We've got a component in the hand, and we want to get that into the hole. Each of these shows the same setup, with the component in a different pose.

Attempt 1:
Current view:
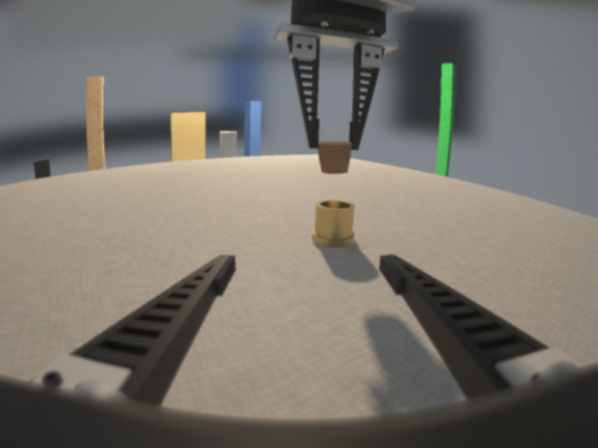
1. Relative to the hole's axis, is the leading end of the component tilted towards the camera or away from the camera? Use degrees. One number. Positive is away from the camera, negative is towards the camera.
+3.6
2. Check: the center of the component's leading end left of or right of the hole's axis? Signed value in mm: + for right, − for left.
-2.1
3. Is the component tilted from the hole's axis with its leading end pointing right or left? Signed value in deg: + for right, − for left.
+3.1
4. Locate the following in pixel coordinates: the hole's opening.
(335, 204)
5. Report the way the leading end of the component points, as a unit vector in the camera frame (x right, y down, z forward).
[0.03, 0.93, 0.36]

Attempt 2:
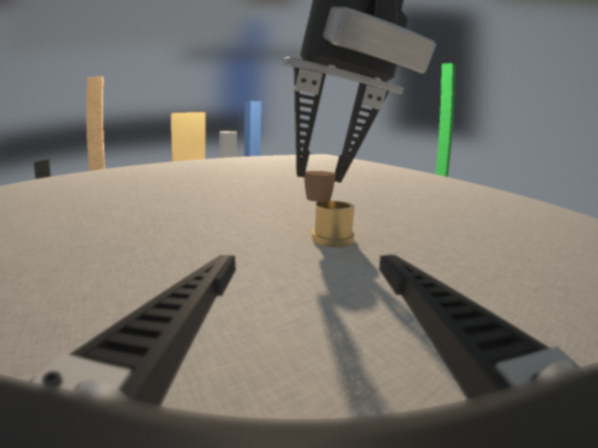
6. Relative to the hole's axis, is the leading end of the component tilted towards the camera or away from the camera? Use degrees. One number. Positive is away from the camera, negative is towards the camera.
0.0
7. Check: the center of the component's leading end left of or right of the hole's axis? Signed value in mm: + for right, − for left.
-13.9
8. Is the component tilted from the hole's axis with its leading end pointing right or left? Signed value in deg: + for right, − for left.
0.0
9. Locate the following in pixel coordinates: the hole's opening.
(335, 204)
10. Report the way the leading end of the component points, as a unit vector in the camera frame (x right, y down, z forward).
[-0.03, 0.95, 0.31]

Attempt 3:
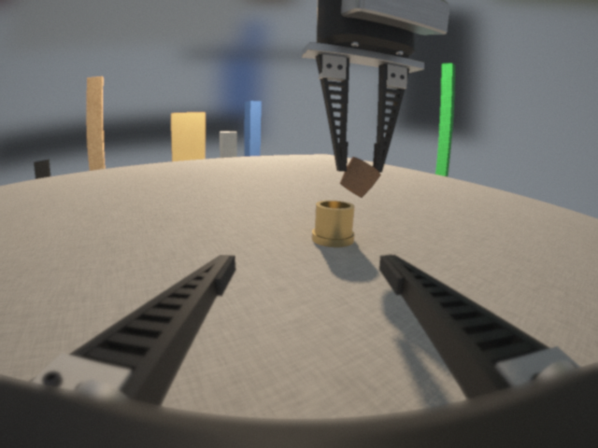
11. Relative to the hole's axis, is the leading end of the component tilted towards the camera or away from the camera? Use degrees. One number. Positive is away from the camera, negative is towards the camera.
-15.8
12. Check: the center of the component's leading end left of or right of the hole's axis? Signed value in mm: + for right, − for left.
+11.2
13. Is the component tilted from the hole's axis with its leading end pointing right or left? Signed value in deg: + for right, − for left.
-29.0
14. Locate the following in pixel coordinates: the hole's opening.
(335, 204)
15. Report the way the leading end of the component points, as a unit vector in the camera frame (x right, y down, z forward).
[-0.54, 0.83, 0.11]

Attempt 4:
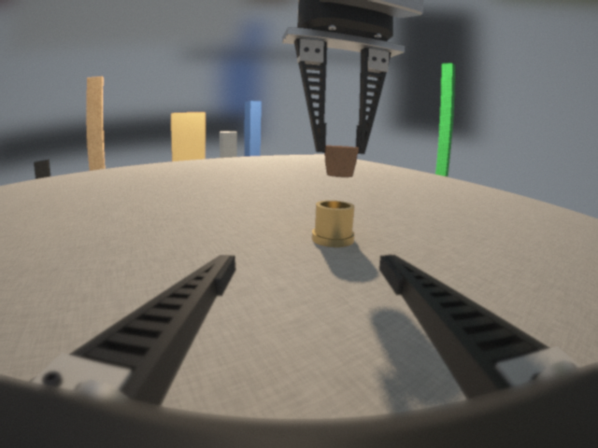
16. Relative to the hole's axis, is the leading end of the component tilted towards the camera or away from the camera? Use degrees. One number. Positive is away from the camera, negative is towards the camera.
0.0
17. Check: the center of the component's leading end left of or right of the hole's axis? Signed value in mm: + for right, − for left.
+2.1
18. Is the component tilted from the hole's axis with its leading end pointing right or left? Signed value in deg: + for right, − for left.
0.0
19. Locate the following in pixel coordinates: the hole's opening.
(335, 204)
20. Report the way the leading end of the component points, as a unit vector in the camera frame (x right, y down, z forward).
[-0.03, 0.95, 0.31]

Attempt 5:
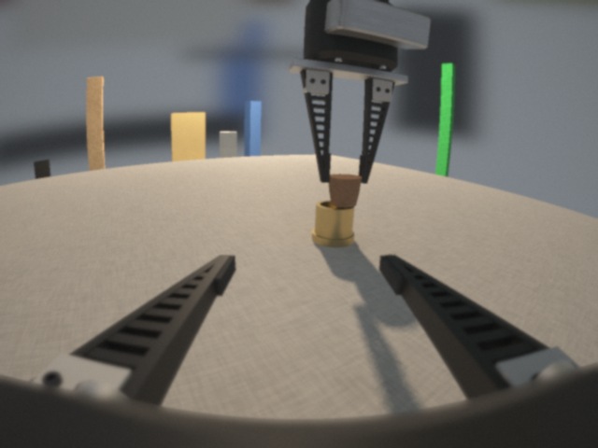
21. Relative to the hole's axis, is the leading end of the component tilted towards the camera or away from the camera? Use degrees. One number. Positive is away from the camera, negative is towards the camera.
+0.5
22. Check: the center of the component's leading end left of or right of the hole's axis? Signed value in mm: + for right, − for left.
+6.6
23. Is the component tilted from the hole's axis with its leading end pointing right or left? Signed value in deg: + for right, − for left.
+1.1
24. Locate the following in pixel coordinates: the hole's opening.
(335, 204)
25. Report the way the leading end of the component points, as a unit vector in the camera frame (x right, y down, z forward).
[-0.01, 0.95, 0.32]

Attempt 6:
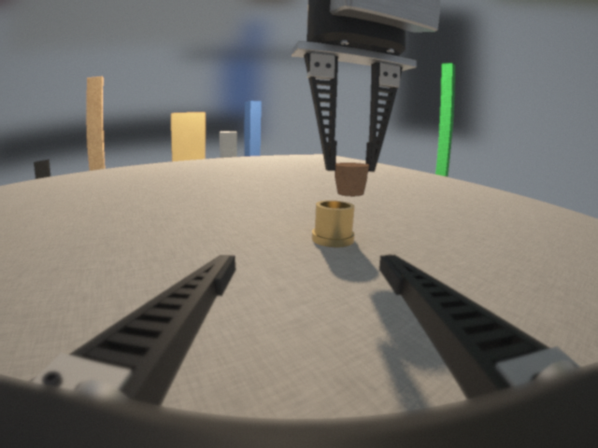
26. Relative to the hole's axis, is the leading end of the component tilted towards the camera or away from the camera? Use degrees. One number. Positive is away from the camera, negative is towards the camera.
+1.0
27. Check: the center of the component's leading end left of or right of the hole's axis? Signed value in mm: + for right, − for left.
+11.3
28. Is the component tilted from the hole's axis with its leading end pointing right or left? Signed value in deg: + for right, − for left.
+2.5
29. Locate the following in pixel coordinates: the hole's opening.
(335, 204)
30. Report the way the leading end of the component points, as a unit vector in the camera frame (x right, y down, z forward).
[0.02, 0.95, 0.32]

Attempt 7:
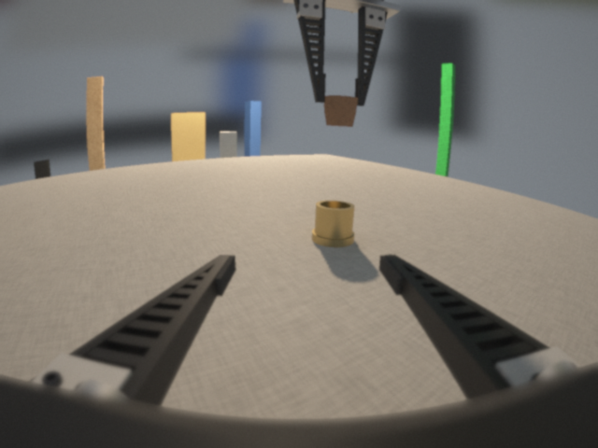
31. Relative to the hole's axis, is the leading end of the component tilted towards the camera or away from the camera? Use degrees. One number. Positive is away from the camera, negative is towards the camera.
0.0
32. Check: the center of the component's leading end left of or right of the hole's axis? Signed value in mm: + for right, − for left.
0.0
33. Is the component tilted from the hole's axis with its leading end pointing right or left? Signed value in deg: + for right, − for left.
0.0
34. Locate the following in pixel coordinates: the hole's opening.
(335, 204)
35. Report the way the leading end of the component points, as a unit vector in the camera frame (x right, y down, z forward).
[-0.03, 0.95, 0.31]

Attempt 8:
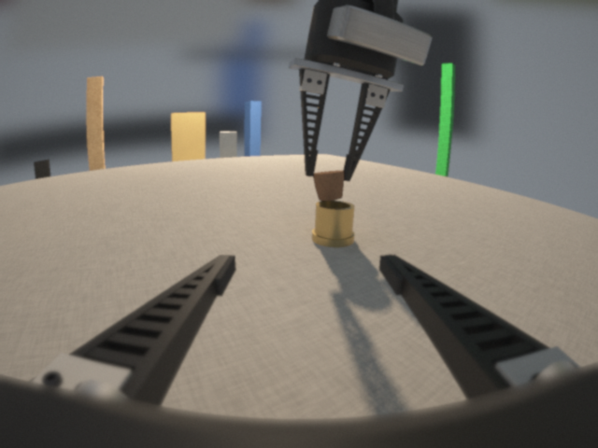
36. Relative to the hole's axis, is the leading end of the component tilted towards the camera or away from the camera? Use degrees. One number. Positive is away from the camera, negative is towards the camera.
-3.4
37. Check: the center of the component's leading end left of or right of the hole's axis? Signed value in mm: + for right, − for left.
-4.2
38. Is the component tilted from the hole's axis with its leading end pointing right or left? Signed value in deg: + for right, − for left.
+8.6
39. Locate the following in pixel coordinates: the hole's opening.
(335, 204)
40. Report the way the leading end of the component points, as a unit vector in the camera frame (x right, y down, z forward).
[0.11, 0.97, 0.23]
